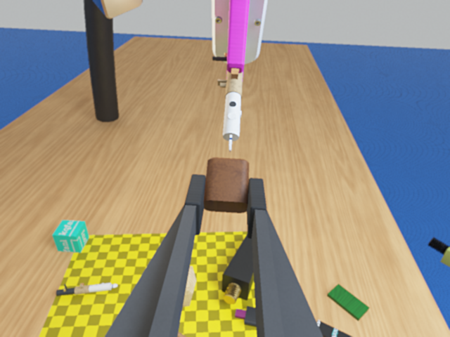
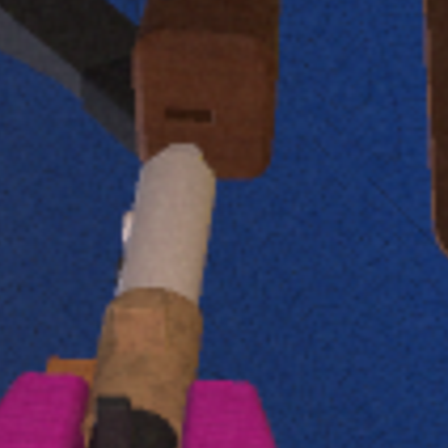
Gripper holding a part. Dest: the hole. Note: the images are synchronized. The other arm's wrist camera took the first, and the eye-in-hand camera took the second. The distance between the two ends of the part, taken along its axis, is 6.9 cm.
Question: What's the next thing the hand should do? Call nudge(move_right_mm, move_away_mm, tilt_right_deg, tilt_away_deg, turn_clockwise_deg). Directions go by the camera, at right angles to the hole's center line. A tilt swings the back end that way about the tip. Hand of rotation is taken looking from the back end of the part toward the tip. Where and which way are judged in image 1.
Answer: nudge(0.0, 0.0, 0, 0, 0)
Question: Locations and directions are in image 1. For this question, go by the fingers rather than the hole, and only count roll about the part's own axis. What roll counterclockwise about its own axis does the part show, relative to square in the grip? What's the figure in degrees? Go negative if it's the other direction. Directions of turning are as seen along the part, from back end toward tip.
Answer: 0
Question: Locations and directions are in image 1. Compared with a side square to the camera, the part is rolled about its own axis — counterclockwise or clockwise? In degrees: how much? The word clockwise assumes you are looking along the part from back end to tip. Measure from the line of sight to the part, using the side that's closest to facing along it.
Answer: Can't tell exactly from this view: somewhere between 21° clockwise and 30° counterclockwise. A closer look or another angle would help.
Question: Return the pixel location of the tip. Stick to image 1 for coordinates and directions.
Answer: x=230, y=151
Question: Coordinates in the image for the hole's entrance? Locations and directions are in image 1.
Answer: x=229, y=163
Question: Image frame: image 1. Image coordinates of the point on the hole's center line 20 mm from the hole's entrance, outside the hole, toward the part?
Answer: x=231, y=127
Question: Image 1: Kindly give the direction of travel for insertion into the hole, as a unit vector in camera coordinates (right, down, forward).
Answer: [-0.06, 0.91, -0.42]
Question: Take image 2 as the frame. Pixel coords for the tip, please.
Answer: x=183, y=145
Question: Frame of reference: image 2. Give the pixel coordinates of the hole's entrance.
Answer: x=188, y=116
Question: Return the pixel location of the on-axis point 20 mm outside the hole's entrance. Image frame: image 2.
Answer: x=172, y=212
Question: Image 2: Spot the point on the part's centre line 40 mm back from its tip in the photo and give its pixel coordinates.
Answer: x=144, y=377
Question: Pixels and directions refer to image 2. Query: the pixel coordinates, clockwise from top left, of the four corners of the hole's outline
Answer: x=166, y=109, x=210, y=111, x=210, y=123, x=167, y=121
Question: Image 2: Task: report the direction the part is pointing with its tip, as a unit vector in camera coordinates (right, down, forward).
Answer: [0.01, -0.66, 0.76]
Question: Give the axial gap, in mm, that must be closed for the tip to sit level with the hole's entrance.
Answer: 6.5 mm
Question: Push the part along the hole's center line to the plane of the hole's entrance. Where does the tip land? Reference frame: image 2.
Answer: x=188, y=116
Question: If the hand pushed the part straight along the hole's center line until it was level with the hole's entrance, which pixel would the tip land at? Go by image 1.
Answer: x=229, y=163
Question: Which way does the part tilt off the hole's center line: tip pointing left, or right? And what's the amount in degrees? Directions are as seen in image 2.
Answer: 0°
